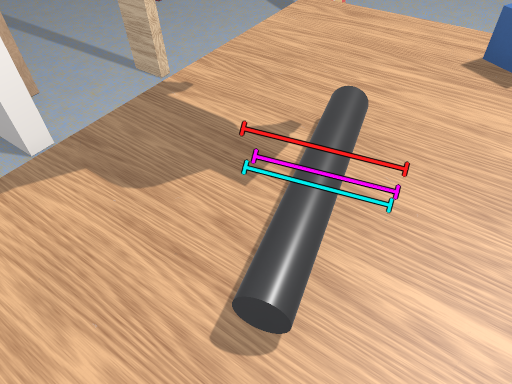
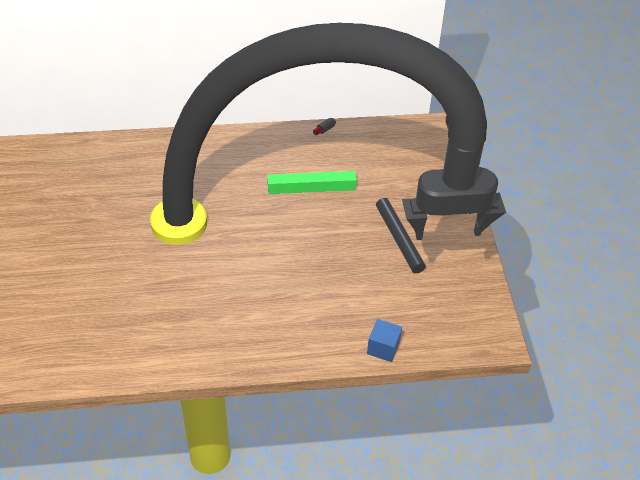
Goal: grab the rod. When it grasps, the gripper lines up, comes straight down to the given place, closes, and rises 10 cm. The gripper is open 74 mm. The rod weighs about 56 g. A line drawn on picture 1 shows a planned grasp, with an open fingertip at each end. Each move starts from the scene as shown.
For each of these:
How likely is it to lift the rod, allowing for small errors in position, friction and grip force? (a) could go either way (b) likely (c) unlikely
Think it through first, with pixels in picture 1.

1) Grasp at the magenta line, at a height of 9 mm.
Open fingertips: [254, 156] and [396, 192]
Way in: clear.
The fingers overlap it by 14 mm from their tips.
Width at the pads: 22 mm
Once gripped, the pads press on it head-on.
Weight: about 56 g
Center of mass: [316, 182], 11 mm horizontally from the middle of where it's gripped
The pads can hold that.
Answer: b

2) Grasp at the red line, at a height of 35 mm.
Open fingertips: [243, 128] and [405, 169]
Way in: clear.
Between the pads: nothing. They close 11 mm short of it.
Answer: c
